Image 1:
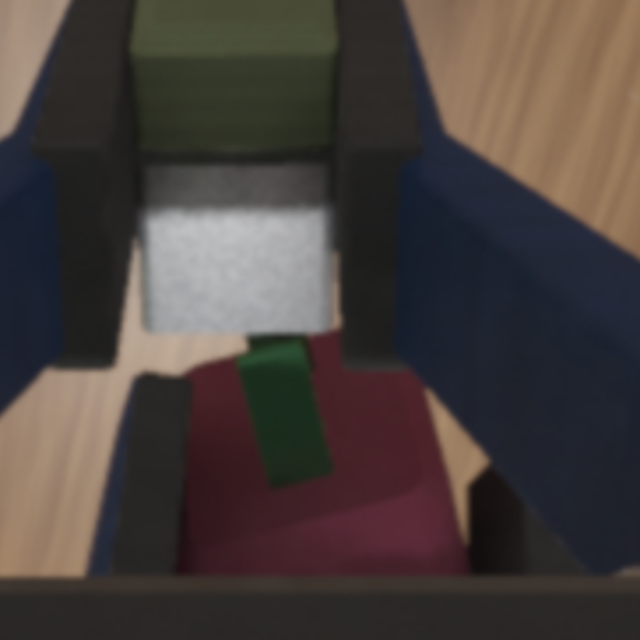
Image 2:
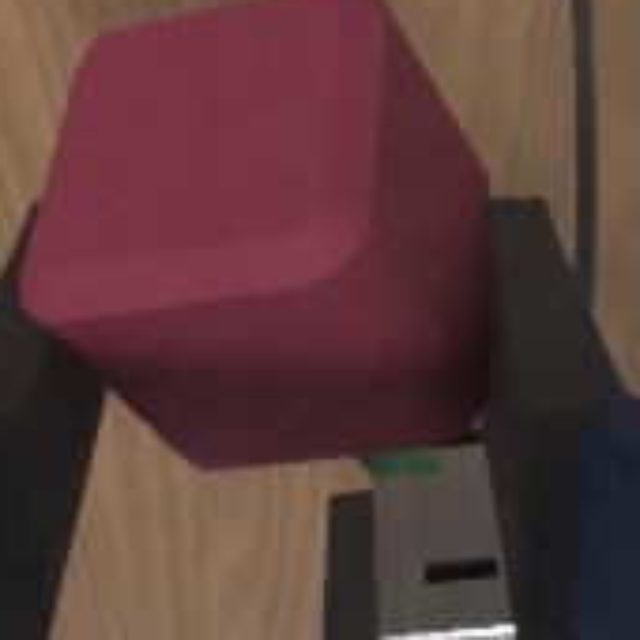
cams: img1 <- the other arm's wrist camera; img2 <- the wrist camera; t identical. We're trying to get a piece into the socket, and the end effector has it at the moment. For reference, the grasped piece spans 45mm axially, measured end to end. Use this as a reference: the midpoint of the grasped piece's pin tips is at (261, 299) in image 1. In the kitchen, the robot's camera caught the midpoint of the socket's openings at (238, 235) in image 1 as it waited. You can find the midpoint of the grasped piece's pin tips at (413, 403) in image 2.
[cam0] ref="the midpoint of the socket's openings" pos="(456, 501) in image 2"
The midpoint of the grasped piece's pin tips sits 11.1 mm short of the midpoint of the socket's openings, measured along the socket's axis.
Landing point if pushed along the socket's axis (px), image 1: (261, 202)
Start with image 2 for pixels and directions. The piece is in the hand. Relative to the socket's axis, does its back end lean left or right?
Left
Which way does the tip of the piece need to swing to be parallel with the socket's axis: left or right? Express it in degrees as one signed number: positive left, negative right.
+11
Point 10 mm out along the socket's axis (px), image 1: (239, 324)
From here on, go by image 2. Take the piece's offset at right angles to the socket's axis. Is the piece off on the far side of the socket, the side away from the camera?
Yes
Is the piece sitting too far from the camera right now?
Yes
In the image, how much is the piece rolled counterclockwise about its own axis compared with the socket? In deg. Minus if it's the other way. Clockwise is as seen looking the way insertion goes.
-6
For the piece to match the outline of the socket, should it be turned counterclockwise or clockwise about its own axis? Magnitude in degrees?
Counterclockwise, 6 degrees
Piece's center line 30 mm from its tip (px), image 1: (321, 531)
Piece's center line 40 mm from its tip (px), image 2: (220, 158)
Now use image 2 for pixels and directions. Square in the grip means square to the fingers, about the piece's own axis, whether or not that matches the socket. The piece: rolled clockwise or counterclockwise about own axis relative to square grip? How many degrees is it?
Clockwise, 6 degrees
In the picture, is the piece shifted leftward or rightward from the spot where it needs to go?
It's shifted leftward.
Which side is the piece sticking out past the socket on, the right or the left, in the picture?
left
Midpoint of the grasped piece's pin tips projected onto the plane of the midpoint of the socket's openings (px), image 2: (432, 459)
